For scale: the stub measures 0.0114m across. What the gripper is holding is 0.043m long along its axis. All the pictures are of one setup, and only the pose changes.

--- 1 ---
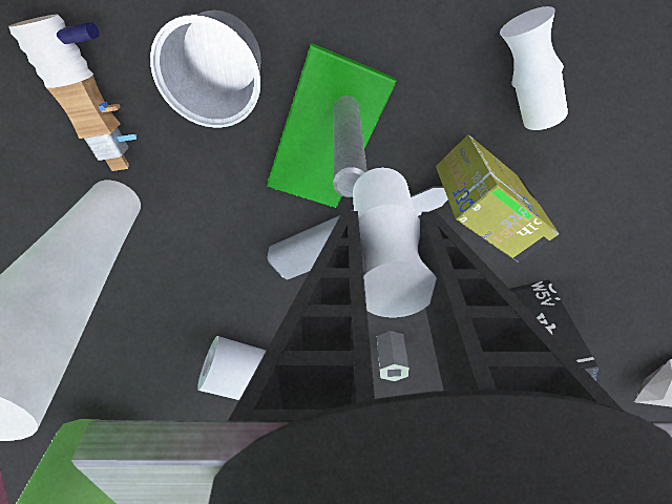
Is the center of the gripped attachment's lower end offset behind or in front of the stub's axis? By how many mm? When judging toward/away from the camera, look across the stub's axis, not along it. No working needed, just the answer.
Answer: behind, 1.5 mm
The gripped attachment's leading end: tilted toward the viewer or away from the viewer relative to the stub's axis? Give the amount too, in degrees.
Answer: away, 1.1 degrees
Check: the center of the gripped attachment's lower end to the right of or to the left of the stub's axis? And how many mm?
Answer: right, 9.0 mm
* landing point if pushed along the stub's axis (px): (379, 185)
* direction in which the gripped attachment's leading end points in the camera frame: [-0.01, -0.66, 0.75]

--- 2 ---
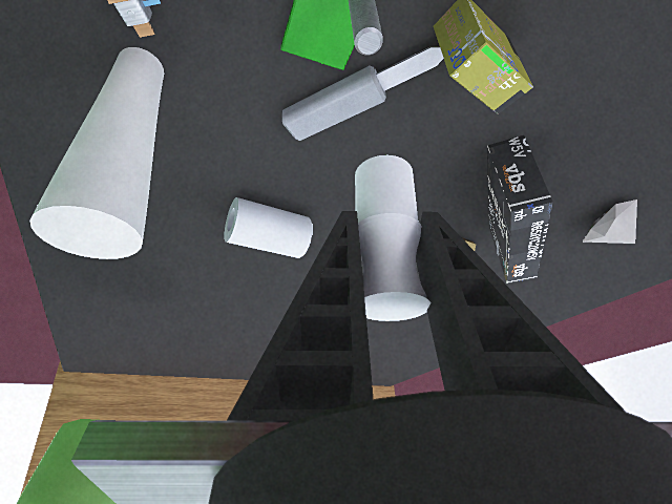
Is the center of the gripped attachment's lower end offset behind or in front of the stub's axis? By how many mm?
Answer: in front, 2.4 mm
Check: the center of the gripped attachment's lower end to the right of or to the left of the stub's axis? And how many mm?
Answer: left, 2.6 mm
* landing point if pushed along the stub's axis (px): (361, 39)
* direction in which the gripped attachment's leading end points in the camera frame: [0.01, -0.87, 0.50]

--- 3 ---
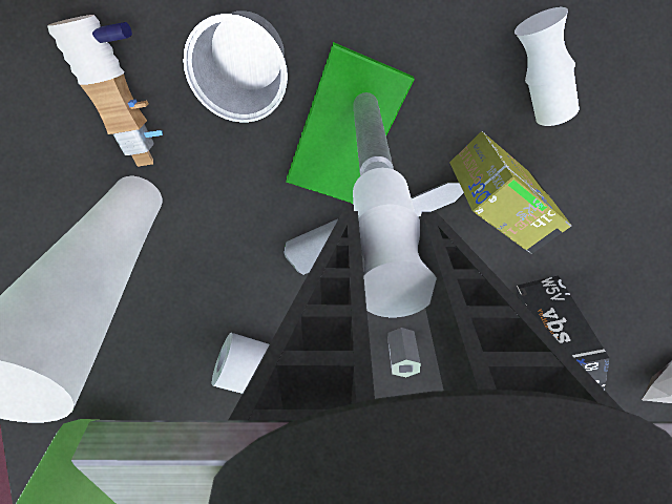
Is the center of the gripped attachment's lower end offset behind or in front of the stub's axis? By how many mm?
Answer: 0.0 mm
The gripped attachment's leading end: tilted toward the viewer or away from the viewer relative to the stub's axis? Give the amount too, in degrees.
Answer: 0.0 degrees
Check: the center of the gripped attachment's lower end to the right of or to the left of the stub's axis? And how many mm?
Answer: 0.0 mm
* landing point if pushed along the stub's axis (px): (377, 173)
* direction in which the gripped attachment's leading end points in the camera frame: [-0.01, -0.66, 0.75]

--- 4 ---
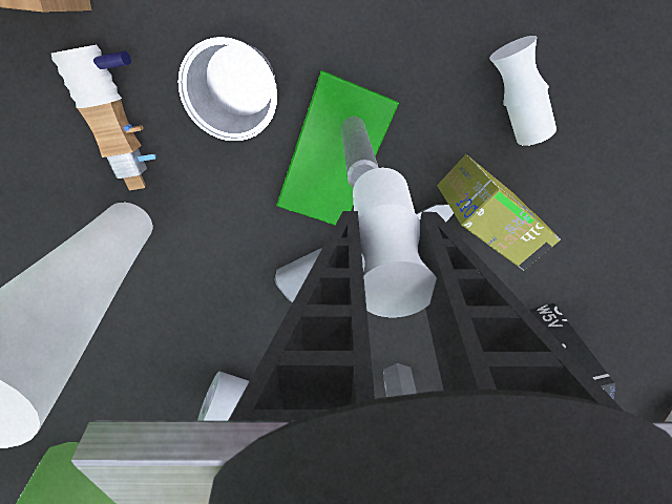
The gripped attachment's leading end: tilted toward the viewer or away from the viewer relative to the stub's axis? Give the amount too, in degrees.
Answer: toward, 7.9 degrees
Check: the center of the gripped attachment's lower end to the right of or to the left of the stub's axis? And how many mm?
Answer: right, 3.8 mm
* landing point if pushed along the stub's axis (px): (375, 176)
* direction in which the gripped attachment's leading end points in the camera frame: [-0.01, -0.66, 0.75]

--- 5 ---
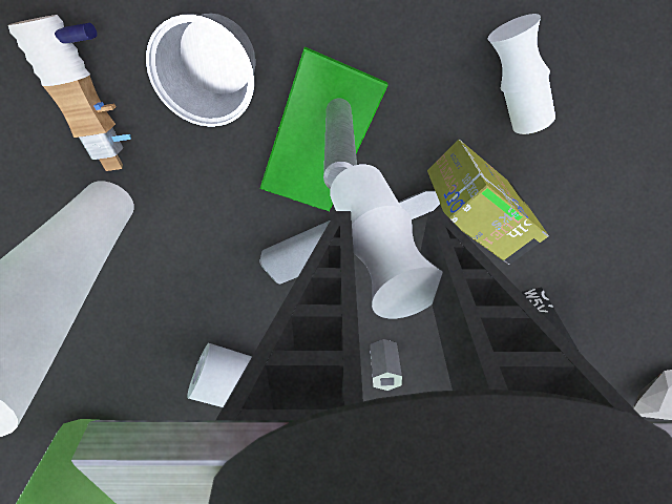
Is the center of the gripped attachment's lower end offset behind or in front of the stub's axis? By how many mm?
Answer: in front, 0.5 mm
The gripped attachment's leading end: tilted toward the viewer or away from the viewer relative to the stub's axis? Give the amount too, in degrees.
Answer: toward, 8.1 degrees
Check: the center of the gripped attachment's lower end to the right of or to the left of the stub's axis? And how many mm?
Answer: right, 4.8 mm
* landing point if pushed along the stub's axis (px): (355, 177)
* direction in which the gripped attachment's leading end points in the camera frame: [-0.26, -0.70, 0.66]

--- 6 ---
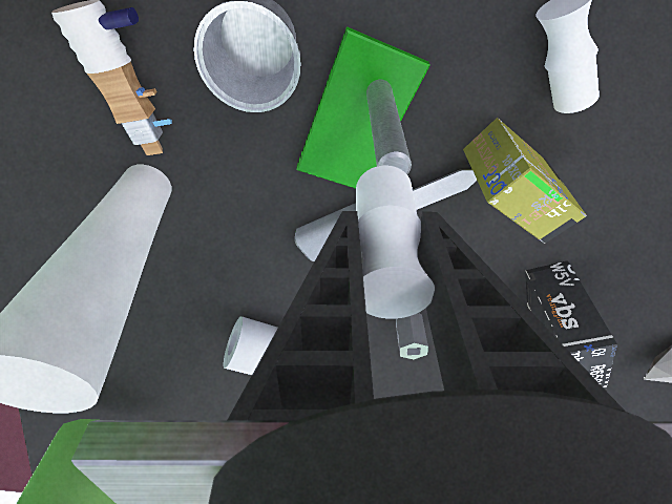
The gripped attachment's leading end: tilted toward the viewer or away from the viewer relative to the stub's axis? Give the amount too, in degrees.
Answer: away, 1.3 degrees
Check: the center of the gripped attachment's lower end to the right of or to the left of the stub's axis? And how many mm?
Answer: left, 4.6 mm
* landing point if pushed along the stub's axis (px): (380, 169)
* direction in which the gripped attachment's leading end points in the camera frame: [0.03, -0.70, 0.72]
